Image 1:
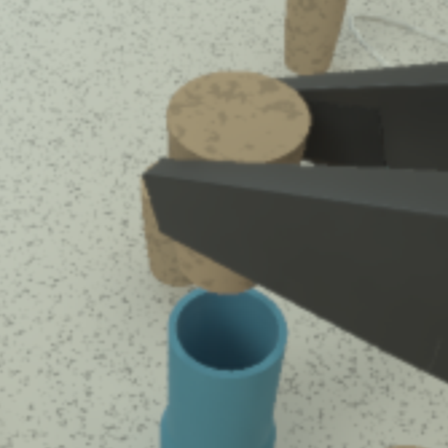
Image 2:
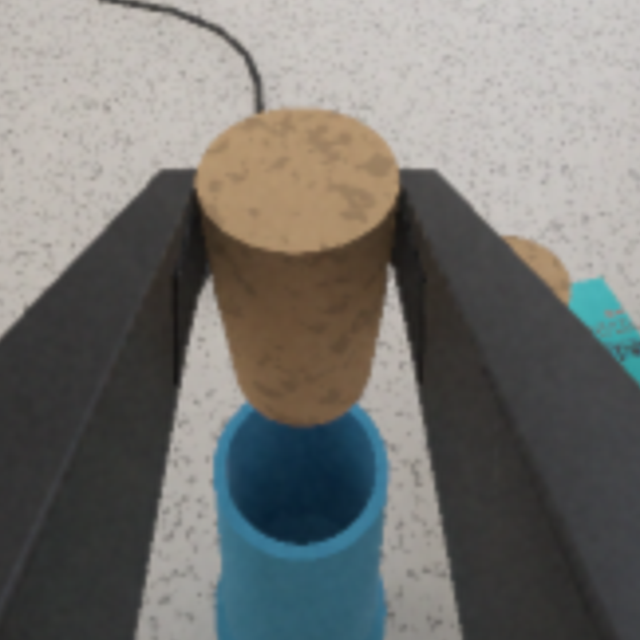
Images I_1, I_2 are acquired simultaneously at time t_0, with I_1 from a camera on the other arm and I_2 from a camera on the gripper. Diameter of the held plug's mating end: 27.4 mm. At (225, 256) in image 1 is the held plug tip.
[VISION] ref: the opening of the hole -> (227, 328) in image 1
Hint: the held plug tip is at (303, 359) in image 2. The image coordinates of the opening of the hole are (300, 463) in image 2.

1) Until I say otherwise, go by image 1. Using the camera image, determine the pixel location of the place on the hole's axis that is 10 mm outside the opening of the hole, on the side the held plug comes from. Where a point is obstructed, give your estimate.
(229, 304)

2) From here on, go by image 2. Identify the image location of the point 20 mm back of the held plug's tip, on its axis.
(300, 281)

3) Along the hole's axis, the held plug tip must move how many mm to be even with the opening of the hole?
25.8 mm

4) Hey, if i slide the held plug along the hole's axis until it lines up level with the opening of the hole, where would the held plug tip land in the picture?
(302, 447)

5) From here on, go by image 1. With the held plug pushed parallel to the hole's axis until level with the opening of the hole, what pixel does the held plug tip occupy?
(219, 322)

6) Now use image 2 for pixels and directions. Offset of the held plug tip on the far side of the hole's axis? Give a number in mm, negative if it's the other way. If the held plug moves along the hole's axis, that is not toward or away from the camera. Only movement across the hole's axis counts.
2.9

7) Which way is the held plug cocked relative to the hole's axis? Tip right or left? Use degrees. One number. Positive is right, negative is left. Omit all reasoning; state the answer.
1.2

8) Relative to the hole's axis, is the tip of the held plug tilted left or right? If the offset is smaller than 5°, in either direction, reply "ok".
ok
